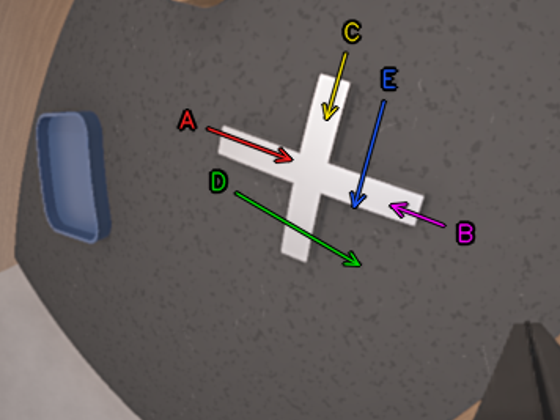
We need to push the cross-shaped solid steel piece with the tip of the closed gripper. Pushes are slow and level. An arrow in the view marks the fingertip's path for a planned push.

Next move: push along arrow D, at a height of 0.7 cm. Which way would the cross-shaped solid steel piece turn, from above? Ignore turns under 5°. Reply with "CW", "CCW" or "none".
CCW
